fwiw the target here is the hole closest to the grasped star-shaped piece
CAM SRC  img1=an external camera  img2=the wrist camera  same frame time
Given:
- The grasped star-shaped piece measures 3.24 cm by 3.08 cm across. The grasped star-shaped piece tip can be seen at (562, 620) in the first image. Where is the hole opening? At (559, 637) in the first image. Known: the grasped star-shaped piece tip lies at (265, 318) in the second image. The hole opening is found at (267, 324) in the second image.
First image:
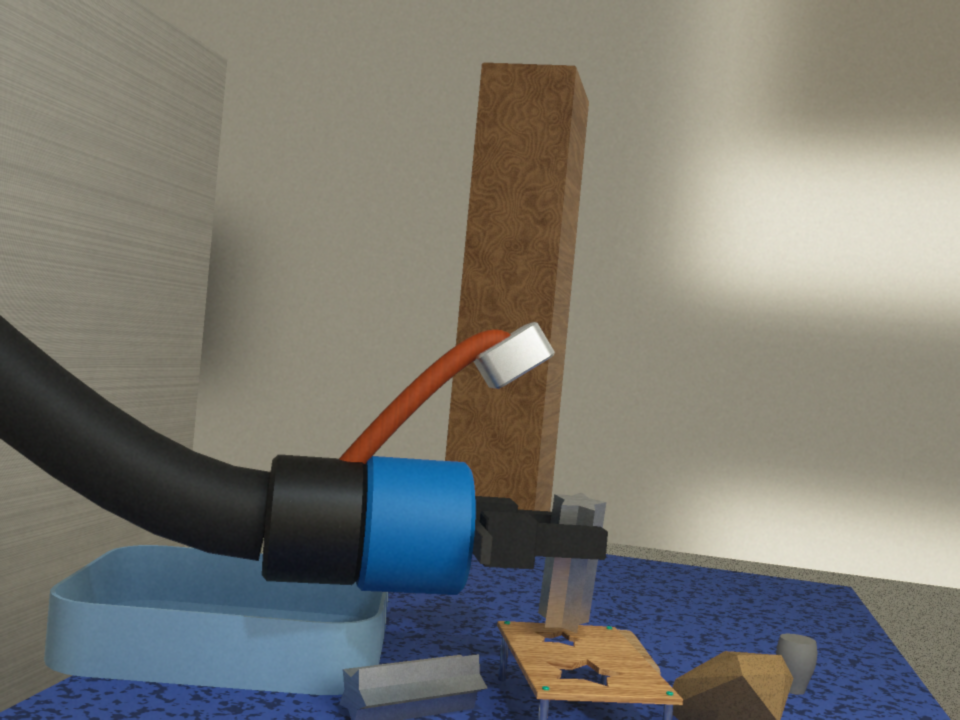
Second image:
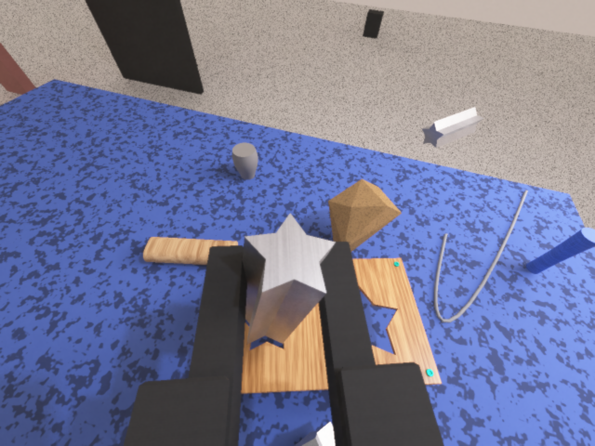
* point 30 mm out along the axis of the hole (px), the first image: (564, 590)
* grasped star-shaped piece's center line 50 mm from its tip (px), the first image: (573, 546)
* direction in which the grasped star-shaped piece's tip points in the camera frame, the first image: [-0.12, 0.97, 0.19]
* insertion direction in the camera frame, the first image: [-0.09, 1.00, 0.02]
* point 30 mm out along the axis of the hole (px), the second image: (263, 310)
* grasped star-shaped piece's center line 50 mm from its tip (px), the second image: (278, 286)
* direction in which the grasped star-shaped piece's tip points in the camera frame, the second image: [-0.22, 0.58, 0.78]
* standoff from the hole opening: 10.5 mm
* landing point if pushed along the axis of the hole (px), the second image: (266, 323)
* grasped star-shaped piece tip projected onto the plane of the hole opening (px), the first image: (561, 637)
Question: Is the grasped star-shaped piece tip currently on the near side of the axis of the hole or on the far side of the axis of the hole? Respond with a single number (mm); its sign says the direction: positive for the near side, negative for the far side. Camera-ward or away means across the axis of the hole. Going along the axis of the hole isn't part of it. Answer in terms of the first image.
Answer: -0.8
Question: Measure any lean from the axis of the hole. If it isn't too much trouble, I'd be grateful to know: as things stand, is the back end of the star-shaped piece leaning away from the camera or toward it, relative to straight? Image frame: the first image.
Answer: Toward
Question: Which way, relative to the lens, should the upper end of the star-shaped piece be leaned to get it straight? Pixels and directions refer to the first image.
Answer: Away from the lens
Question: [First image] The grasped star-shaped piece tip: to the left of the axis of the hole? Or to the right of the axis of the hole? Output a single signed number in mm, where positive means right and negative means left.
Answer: 0.8
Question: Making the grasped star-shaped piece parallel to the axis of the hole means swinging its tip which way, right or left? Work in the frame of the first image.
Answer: right
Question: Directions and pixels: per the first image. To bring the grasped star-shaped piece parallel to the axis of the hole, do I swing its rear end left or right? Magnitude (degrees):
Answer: left, 2 degrees
